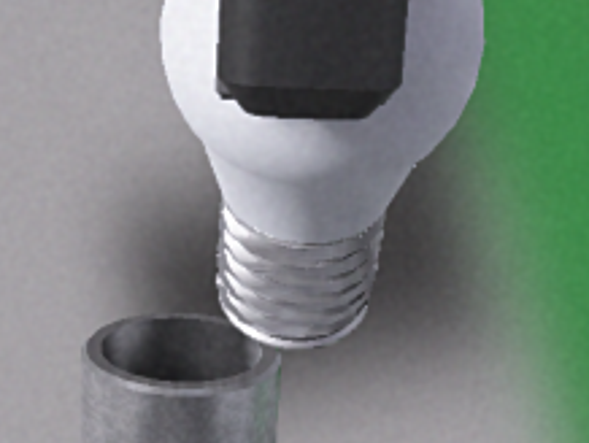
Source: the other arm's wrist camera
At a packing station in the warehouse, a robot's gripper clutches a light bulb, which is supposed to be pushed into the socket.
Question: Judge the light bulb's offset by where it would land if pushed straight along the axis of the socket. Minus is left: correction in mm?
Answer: -8.5 mm
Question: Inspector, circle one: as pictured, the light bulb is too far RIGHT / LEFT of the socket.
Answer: Right
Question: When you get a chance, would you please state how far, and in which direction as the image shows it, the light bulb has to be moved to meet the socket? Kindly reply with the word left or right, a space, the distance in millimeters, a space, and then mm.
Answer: left 8.5 mm
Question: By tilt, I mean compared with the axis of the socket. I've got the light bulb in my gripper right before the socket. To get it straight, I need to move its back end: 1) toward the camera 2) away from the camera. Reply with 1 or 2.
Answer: 2
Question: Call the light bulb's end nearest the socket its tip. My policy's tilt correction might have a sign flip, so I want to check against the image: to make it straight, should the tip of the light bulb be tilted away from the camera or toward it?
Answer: The tip should be tilted toward the camera.
